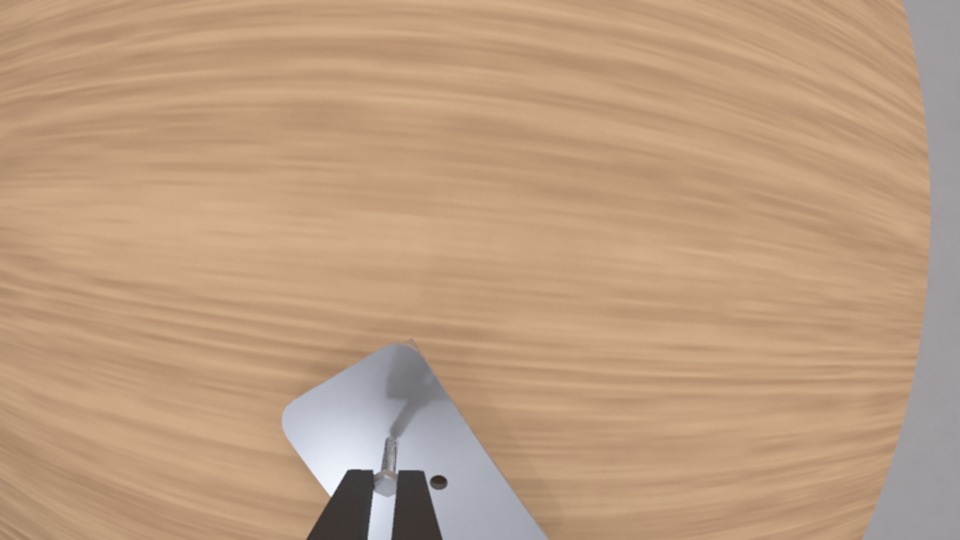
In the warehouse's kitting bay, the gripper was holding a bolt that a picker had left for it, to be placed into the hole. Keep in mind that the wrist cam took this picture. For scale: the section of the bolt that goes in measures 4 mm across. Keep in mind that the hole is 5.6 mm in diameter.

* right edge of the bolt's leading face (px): [398, 442]
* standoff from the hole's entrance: 3 mm
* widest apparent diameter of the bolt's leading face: 14 px
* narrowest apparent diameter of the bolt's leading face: 11 px
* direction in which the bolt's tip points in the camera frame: [-0.12, -0.16, 0.98]
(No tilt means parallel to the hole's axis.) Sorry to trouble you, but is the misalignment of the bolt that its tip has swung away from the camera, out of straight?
No
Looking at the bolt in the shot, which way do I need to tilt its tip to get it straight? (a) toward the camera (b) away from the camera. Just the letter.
b
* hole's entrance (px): [438, 482]
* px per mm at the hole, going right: 3.3
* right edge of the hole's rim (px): [447, 483]
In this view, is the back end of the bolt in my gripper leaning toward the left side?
No
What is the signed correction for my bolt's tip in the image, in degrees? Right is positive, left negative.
3°
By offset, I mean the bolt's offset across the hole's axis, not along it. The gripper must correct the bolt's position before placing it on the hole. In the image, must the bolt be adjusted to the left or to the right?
To the right
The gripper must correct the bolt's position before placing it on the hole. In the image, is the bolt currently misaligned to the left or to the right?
To the left
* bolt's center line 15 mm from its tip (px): [388, 469]
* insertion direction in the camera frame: [-0.08, -0.06, 0.99]
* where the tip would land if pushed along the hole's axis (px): [392, 437]
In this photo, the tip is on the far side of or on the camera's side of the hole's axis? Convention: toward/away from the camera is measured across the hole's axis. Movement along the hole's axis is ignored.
camera's side
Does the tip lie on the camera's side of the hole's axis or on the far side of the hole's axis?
camera's side
